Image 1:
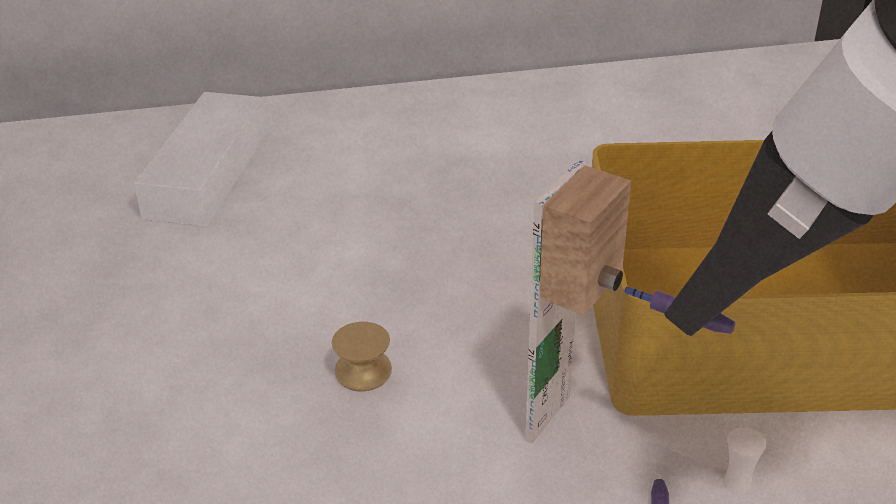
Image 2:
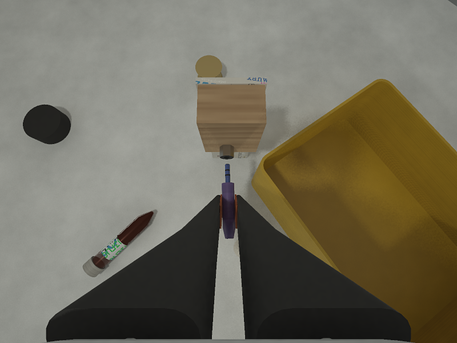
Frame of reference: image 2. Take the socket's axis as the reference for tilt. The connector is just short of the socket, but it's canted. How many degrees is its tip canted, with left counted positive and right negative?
+2°
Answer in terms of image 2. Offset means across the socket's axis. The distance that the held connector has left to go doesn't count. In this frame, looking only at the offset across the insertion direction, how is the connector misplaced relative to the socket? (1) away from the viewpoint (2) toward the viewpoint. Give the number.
1
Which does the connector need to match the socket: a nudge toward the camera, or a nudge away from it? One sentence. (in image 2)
It needs a nudge toward the camera.
